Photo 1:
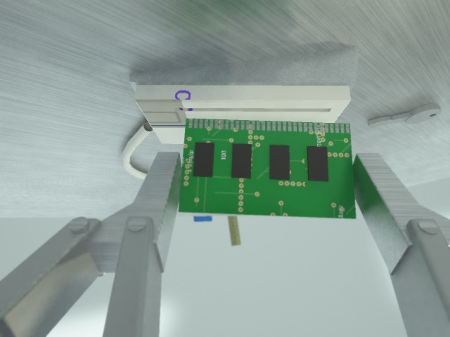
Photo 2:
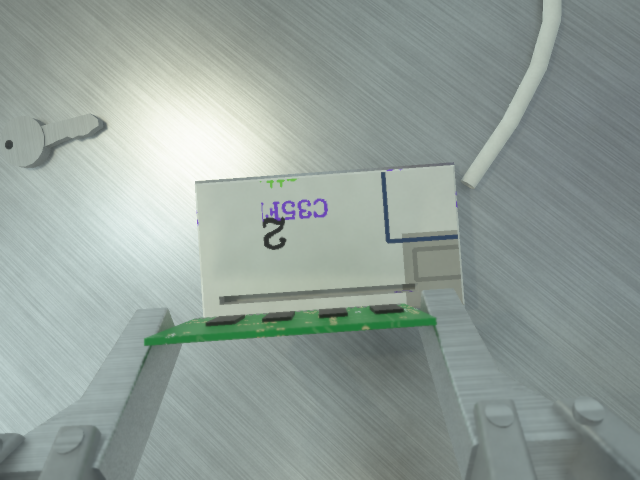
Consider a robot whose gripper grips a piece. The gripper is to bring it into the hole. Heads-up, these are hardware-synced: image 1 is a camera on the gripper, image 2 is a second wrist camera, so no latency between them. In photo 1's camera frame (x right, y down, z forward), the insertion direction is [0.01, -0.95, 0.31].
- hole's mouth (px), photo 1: (252, 109)
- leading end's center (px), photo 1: (267, 121)
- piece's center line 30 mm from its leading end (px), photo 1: (266, 198)
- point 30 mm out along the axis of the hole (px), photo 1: (253, 180)
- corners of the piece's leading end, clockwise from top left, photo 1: (188, 118), (347, 123), (345, 124), (189, 119)
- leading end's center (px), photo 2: (300, 313)
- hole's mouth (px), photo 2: (318, 294)
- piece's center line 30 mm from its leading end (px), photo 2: (293, 327)
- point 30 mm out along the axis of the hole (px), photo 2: (313, 310)
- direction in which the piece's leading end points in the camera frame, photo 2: [-0.01, 0.08, 1.00]
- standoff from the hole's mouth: 7.4 mm
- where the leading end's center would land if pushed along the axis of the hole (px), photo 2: (302, 309)
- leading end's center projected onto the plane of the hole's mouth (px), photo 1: (266, 104)
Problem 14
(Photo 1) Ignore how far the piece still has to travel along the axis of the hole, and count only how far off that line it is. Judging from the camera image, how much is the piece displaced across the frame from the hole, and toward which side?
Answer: 5.9 mm toward the right
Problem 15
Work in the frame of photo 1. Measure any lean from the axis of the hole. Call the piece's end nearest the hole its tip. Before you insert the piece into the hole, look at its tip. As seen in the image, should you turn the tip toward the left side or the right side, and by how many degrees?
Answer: The left side, 2 degrees
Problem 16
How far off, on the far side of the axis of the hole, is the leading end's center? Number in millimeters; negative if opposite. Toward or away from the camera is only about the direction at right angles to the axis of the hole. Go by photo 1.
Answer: -3.8
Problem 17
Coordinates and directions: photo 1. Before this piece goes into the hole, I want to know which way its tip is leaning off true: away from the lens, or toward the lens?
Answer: Toward the lens
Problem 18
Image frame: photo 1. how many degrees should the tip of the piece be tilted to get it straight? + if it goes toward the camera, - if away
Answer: -4°
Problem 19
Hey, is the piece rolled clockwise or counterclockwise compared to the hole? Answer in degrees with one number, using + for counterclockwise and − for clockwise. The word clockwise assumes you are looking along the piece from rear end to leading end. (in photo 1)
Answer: 0
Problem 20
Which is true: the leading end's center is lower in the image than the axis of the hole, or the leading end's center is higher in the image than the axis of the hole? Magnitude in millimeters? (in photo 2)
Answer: lower, 4.8 mm
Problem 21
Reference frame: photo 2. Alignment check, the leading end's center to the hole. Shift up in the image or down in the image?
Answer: up
